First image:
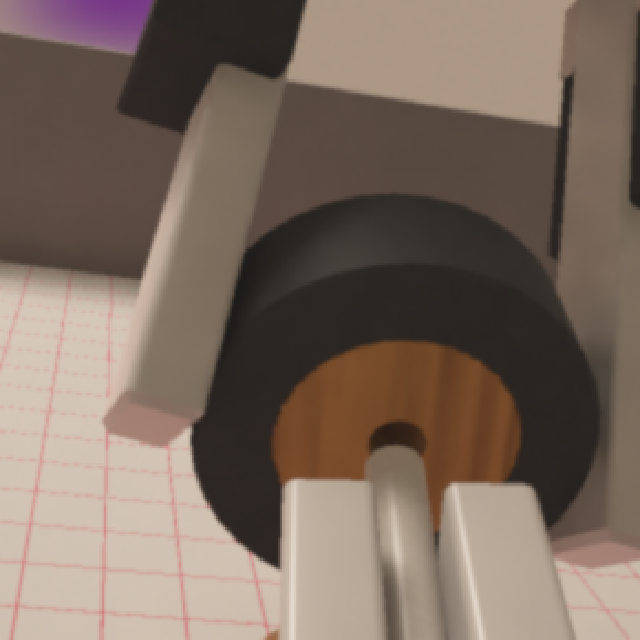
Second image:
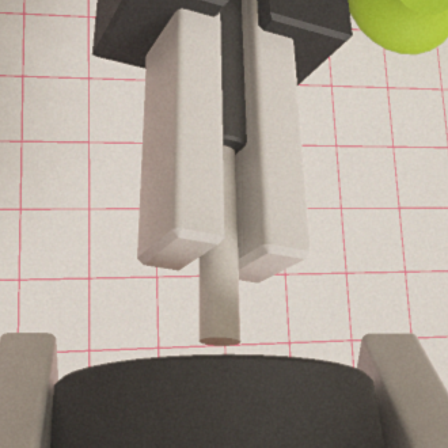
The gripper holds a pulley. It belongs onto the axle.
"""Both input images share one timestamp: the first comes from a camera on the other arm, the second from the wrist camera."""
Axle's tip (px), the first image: [394, 469]
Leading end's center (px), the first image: [397, 444]
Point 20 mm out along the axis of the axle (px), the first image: [384, 373]
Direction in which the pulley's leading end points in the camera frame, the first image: [0.04, 0.39, -0.92]
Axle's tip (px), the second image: [219, 341]
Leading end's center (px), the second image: [210, 384]
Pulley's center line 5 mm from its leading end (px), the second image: [211, 416]
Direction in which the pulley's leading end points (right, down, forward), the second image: [0.00, -0.87, 0.50]
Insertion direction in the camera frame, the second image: [0.04, -0.87, 0.49]
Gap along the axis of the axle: 7.0 mm
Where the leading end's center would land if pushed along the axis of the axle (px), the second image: [210, 343]
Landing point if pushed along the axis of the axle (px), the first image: [401, 481]

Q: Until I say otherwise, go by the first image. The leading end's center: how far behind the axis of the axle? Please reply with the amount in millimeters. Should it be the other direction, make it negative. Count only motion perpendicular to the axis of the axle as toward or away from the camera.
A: 2.0

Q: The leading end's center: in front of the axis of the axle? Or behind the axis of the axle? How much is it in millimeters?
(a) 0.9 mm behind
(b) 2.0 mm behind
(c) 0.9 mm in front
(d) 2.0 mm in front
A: b

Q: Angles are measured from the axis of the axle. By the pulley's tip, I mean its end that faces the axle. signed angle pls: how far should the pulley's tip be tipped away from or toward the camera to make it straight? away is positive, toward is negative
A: -2°

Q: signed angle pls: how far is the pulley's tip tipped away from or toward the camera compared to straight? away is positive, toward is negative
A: +2°

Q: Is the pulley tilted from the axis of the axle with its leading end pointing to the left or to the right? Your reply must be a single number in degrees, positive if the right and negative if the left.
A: 2
